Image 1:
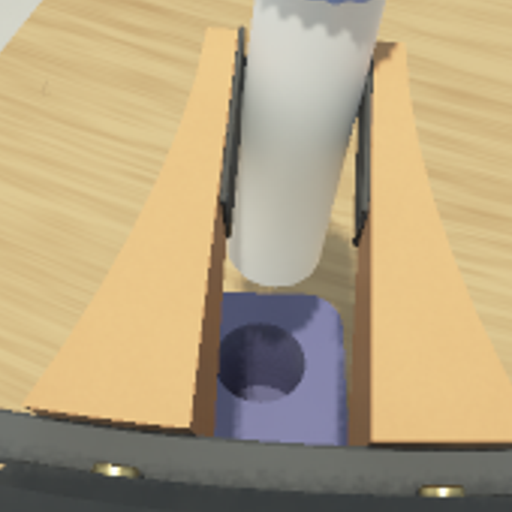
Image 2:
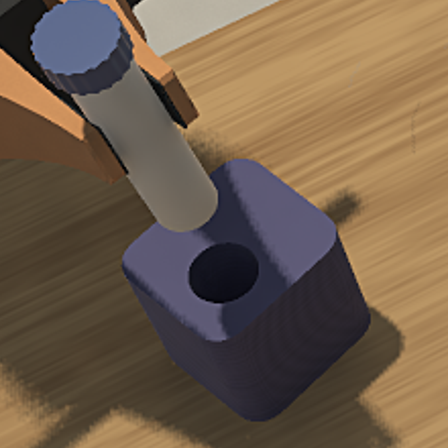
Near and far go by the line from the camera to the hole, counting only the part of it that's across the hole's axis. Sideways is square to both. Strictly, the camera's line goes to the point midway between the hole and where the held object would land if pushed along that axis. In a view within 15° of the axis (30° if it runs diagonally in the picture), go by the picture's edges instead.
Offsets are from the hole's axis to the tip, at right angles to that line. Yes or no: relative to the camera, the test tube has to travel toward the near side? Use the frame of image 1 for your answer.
Yes
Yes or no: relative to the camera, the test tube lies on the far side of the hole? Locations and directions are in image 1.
Yes
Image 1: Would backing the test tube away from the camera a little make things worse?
Yes
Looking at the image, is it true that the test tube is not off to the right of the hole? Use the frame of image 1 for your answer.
No
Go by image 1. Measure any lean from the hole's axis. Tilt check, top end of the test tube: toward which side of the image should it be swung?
Left
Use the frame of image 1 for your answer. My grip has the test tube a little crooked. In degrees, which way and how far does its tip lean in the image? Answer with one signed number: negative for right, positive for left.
4.4°
